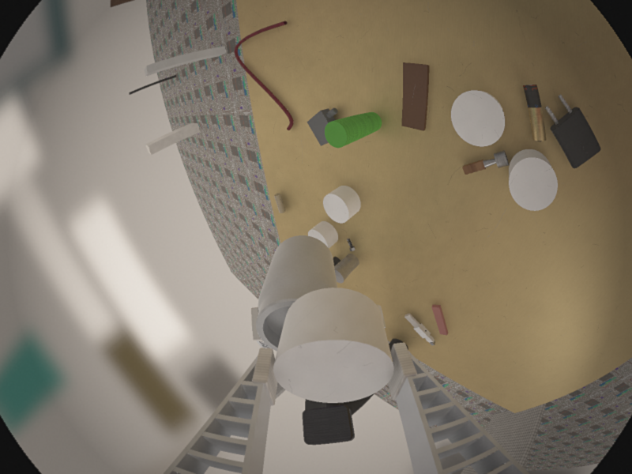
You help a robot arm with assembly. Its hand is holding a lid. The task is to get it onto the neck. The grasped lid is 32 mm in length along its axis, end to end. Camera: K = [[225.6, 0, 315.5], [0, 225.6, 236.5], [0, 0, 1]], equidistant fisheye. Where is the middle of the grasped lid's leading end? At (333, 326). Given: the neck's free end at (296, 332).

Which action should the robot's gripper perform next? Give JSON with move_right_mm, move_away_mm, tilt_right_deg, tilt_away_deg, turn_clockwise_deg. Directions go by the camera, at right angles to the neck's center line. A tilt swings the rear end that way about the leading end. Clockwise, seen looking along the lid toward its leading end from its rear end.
{"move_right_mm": -19.2, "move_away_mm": 6.0, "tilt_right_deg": 4, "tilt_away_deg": 0, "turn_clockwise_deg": 0}
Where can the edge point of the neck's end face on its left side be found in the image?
(257, 330)
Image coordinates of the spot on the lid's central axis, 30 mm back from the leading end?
(333, 374)
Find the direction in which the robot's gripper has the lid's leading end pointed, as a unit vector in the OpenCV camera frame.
[0.06, -0.38, 0.92]
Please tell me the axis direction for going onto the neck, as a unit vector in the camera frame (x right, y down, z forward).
[-0.01, -0.37, 0.93]
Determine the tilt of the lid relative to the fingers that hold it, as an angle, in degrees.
3.9°
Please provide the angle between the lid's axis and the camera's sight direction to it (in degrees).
44.8°
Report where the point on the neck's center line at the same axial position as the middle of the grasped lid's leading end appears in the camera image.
(296, 334)
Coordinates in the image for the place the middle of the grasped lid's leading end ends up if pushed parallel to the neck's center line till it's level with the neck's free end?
(333, 323)
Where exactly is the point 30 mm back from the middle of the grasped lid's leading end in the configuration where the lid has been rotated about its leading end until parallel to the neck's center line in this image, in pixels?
(338, 374)
